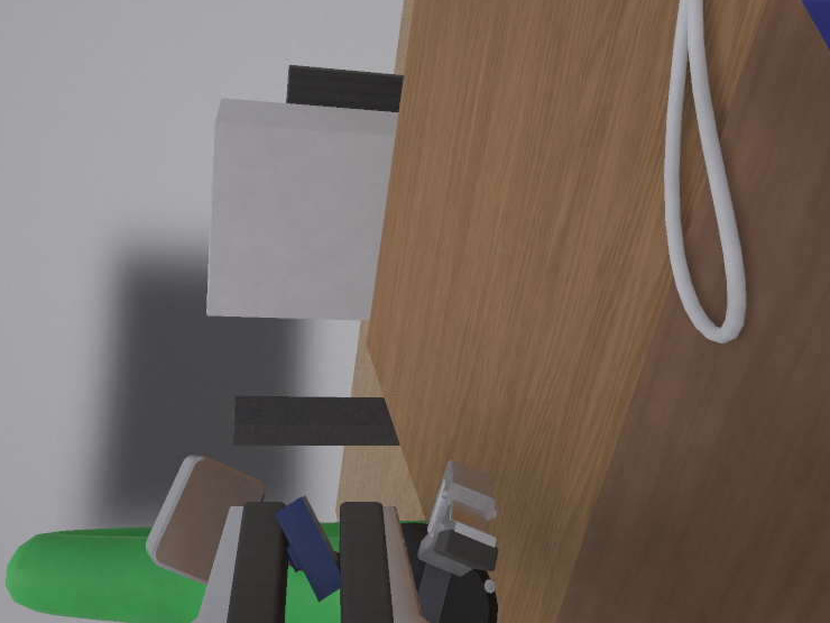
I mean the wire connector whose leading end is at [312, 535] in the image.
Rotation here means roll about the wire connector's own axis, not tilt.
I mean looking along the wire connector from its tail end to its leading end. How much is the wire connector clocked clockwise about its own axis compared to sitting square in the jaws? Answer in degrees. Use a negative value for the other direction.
-30
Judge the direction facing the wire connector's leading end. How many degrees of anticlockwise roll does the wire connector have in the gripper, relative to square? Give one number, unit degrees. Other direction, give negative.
-30
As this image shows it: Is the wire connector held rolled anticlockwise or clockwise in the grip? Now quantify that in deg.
Anticlockwise, 30°
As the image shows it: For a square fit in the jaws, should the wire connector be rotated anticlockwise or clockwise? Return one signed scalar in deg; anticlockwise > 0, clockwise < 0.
-30
